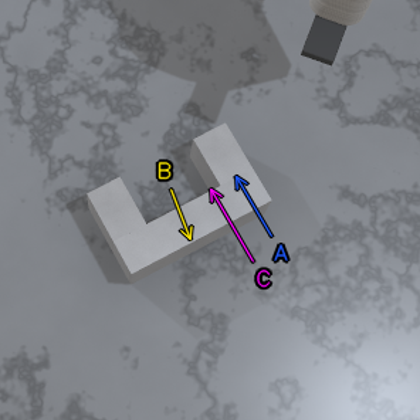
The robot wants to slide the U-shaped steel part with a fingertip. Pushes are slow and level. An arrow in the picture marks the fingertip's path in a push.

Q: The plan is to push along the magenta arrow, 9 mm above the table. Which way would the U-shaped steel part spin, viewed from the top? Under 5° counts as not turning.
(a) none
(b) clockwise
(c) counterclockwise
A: c
